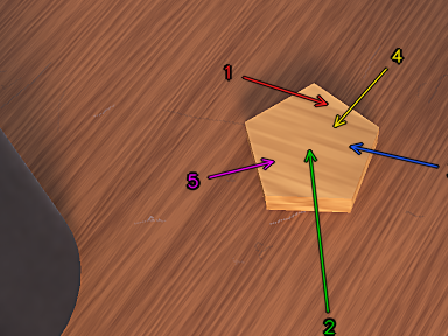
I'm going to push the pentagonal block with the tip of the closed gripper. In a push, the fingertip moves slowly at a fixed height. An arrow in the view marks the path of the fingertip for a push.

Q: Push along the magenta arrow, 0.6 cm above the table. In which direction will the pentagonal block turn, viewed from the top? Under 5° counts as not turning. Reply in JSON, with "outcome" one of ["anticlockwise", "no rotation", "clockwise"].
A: {"outcome": "no rotation"}
